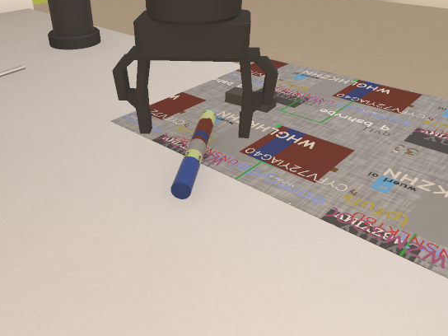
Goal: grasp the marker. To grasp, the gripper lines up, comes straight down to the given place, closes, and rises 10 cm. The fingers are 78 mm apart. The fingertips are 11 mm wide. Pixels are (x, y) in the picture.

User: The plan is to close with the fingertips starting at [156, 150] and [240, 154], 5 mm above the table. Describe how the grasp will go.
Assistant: It's held firmly, and lifts cleanly.
